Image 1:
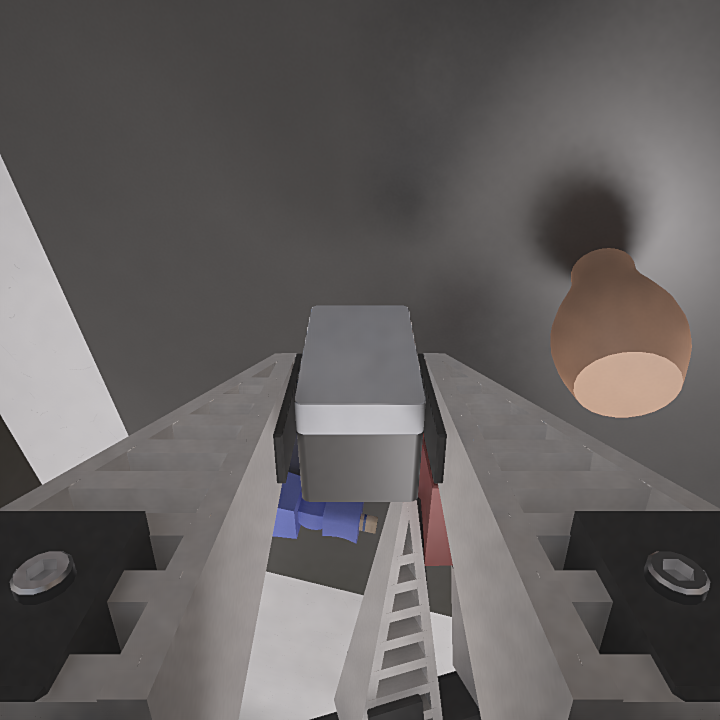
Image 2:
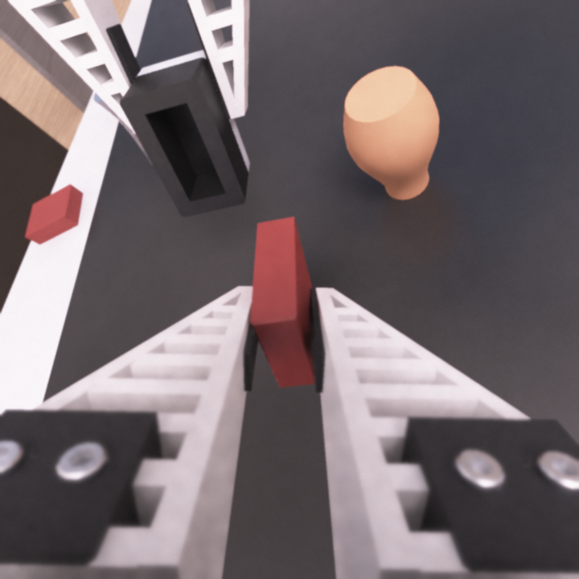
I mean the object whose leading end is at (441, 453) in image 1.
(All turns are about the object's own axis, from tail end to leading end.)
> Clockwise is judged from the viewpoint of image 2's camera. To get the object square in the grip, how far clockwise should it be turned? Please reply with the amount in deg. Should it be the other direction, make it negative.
13
